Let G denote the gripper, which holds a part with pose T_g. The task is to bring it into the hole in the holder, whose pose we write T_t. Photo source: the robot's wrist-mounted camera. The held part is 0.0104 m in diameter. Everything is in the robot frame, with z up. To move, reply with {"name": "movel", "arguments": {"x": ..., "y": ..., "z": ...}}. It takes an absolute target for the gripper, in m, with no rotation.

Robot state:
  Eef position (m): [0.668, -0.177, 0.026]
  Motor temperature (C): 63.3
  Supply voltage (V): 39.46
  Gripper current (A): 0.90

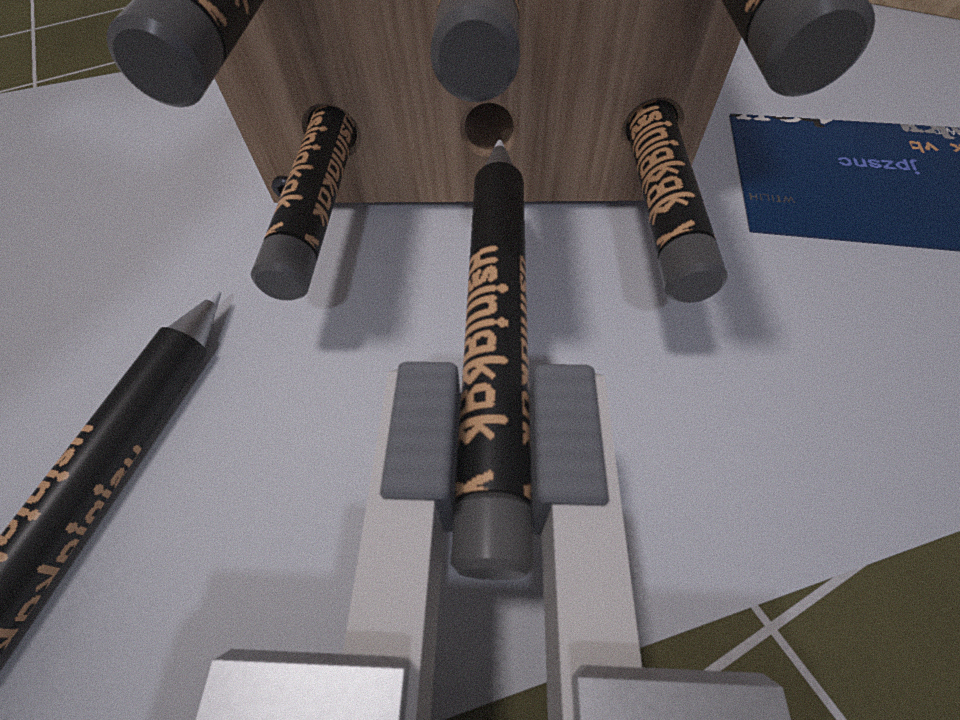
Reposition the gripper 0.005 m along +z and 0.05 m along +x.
{"name": "movel", "arguments": {"x": 0.718, "y": -0.177, "z": 0.031}}

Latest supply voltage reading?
39.46 V
